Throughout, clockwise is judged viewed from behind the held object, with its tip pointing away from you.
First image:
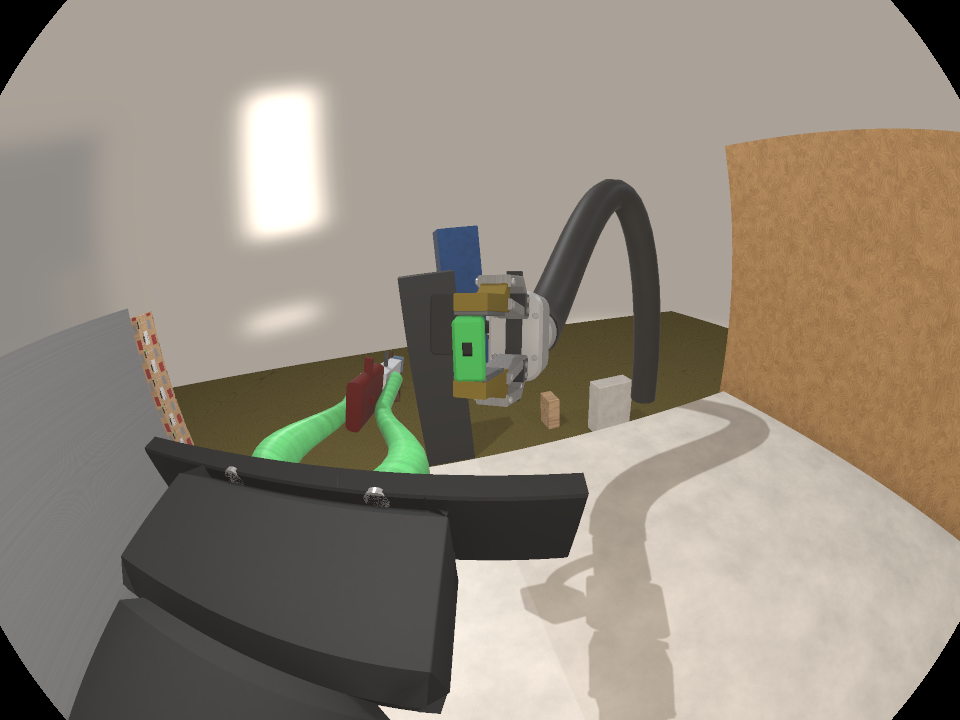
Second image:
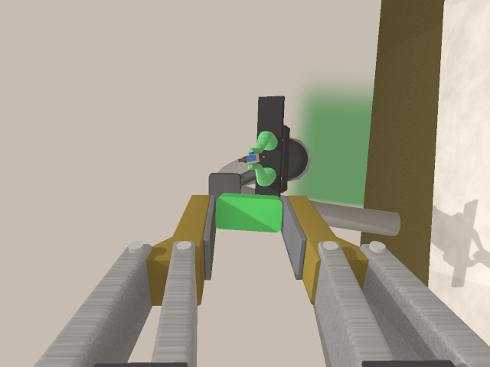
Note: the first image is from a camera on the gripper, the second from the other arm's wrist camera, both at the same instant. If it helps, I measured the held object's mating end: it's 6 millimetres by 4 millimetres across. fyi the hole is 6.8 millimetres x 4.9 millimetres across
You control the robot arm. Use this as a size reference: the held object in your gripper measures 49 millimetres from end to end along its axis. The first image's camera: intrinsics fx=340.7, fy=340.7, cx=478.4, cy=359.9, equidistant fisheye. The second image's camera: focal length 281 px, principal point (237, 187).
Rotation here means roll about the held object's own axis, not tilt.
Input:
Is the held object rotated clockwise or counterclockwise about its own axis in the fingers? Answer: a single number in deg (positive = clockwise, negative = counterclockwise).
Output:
10
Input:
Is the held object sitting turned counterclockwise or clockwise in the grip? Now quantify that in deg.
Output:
Clockwise, 10°
